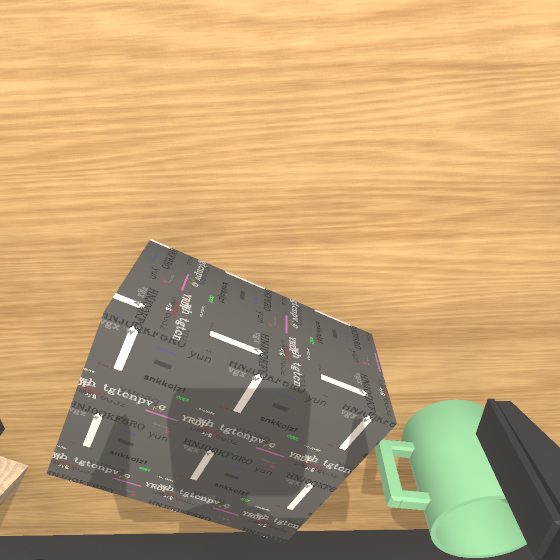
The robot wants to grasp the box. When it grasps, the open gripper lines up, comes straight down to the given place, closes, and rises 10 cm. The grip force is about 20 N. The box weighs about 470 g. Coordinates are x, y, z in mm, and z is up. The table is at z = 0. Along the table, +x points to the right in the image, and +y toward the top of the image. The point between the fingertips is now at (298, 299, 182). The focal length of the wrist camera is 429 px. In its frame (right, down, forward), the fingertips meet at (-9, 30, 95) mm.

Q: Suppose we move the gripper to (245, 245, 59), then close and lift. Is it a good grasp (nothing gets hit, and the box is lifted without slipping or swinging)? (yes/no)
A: no

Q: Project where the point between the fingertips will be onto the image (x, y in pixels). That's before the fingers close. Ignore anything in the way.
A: (164, 304)

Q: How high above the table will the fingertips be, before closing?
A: 59 mm

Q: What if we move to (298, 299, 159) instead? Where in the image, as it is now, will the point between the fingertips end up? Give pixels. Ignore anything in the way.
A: (245, 347)

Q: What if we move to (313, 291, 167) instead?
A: (302, 391)

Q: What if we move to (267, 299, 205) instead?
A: (50, 516)

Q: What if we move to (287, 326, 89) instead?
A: (229, 172)
